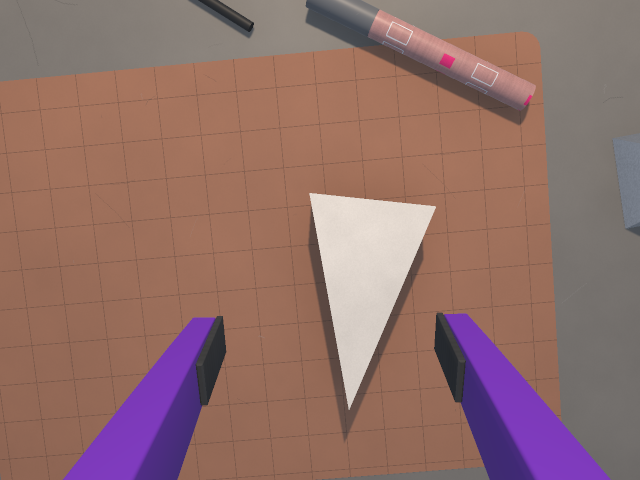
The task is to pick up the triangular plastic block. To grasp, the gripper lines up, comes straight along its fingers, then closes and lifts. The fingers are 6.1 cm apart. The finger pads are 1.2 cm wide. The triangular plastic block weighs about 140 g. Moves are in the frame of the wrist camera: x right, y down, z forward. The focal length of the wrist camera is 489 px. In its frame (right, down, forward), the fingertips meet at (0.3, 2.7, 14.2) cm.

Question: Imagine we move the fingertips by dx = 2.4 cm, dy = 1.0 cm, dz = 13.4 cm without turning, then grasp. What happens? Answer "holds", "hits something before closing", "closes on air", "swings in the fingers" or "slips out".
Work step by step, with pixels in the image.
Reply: Open fingertips: (313, 305) and (421, 303)
Their height above the table: 2.9 cm
Way in: clear.
The fingers overlap it by 1.4 cm from their tips.
Width at the pads: 3.5 cm
Once gripped, the pads press on it about 15° from head-on.
Weight: about 140 g
Center of mass: (361, 266)
The pads can hold that.
Answer: holds
